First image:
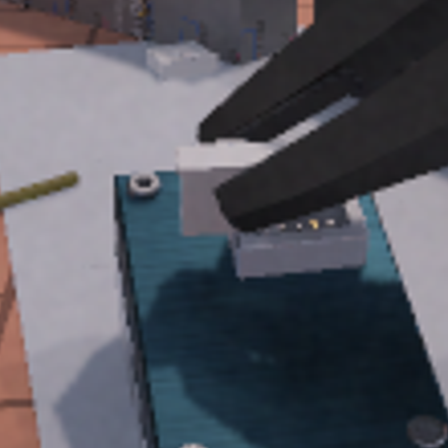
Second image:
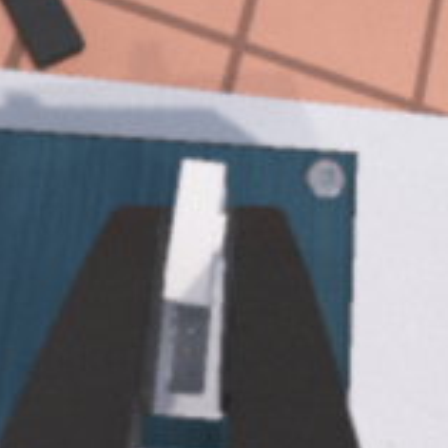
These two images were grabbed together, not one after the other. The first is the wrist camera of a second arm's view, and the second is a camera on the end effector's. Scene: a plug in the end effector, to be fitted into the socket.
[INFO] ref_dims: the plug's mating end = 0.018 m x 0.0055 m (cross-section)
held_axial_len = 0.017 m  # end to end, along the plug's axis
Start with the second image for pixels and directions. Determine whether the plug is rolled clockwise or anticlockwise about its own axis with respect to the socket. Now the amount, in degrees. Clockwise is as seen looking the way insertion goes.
Clockwise, 3°

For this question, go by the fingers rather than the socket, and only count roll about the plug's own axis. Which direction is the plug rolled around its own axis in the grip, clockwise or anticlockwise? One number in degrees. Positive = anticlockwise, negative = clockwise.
-7

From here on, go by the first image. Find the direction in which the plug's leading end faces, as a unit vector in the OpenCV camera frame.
[-0.05, 0.74, 0.67]

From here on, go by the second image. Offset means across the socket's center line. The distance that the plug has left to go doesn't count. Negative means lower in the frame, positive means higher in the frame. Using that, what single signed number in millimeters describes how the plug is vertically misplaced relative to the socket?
+12.7 mm

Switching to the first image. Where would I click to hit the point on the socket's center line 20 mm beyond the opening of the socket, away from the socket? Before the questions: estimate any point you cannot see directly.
(306, 137)

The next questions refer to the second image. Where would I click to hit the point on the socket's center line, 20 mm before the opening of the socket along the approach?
(179, 320)

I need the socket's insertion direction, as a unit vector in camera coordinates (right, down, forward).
[0.00, 0.37, 0.93]

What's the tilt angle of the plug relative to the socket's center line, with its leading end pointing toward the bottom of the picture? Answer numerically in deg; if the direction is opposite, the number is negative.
0

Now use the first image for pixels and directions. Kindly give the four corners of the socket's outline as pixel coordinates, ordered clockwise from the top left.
(247, 213), (344, 203), (351, 226), (252, 236)

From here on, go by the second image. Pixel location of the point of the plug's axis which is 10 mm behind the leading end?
(197, 236)

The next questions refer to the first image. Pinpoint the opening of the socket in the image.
(299, 219)

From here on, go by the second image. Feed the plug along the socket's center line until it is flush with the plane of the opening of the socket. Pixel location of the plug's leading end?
(201, 246)

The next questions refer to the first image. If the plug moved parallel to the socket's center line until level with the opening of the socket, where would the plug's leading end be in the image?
(230, 224)

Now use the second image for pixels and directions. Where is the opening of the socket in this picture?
(190, 330)

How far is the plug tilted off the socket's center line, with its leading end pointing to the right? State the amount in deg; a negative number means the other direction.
0

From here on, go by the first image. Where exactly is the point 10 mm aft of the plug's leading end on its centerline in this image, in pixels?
(231, 183)

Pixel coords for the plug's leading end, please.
(230, 223)

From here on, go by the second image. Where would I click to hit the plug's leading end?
(201, 246)

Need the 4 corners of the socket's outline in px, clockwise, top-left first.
(177, 267), (214, 270), (204, 396), (164, 393)
